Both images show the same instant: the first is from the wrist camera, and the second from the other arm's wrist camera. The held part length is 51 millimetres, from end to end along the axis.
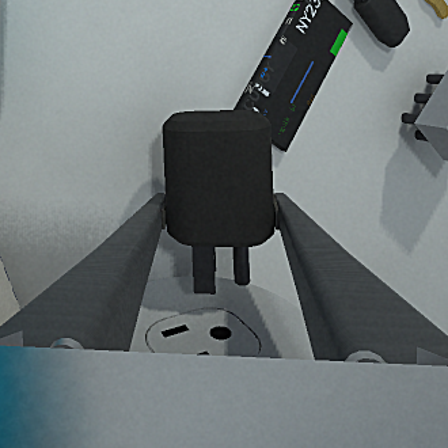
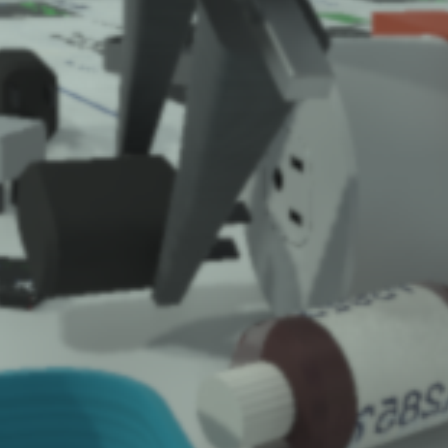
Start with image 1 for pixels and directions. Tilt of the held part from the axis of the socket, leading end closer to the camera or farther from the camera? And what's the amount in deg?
Farther, 1°
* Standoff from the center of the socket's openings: 8.0 mm
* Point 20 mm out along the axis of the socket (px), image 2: [207, 191]
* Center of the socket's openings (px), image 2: [287, 185]
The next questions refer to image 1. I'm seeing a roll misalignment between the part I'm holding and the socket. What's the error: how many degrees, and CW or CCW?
31° CW
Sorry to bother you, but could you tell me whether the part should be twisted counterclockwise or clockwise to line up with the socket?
Counterclockwise
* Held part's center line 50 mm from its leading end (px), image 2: [33, 230]
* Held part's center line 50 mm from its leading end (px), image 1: [215, 118]
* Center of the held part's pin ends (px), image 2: [236, 214]
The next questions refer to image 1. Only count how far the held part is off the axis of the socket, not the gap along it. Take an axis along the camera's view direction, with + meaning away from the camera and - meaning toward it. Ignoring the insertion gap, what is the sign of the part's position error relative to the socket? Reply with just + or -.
+
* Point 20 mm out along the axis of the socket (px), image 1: [199, 265]
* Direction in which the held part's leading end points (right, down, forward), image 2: [0.91, -0.08, 0.40]
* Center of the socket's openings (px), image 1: [201, 338]
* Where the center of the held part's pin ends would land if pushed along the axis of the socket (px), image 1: [223, 308]
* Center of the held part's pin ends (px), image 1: [222, 282]
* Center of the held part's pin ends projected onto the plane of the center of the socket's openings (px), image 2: [266, 212]
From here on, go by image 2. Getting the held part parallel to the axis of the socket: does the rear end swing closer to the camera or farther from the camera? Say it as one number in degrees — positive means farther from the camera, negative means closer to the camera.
+1
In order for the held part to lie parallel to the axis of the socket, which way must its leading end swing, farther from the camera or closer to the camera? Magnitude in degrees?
Closer, 1°
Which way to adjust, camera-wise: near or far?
Near.
